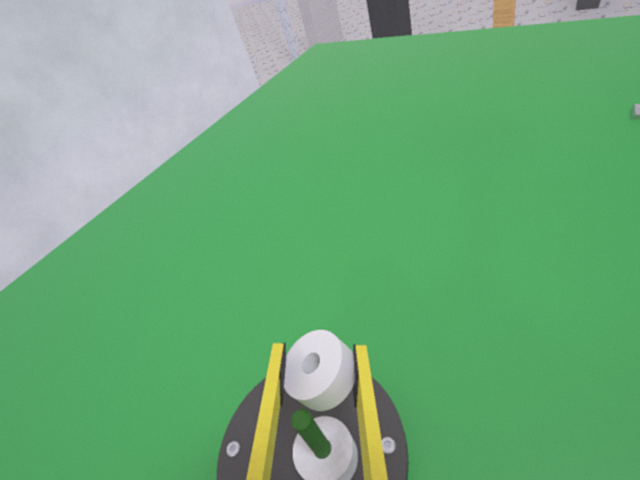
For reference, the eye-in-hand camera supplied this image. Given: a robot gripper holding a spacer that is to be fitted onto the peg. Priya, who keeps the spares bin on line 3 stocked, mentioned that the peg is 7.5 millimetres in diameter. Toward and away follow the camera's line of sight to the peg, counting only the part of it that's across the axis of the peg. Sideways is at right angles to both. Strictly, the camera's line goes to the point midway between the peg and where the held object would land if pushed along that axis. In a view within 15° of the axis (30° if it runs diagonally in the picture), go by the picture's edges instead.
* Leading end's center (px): (327, 375)
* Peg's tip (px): (299, 417)
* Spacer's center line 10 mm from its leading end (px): (312, 363)
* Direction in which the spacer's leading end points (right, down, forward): [0.55, 0.62, 0.56]
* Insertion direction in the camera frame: [0.26, 0.71, 0.65]
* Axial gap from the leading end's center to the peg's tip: 4.0 mm
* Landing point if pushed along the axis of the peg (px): (329, 380)
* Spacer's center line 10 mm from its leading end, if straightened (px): (320, 361)
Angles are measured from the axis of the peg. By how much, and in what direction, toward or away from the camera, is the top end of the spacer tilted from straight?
10° away from the camera
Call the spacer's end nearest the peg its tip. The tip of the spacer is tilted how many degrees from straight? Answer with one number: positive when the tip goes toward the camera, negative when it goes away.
+10°
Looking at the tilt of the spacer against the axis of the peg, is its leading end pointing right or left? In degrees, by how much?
Right, 16 deg
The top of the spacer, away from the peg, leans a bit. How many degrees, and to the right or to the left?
16° to the left
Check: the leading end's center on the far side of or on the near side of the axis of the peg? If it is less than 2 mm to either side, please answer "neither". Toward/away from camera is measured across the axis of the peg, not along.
Far side
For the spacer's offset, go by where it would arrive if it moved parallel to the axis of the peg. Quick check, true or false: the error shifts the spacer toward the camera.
False
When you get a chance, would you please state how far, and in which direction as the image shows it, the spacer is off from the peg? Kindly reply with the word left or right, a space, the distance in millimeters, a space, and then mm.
right 16.1 mm
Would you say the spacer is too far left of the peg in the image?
No
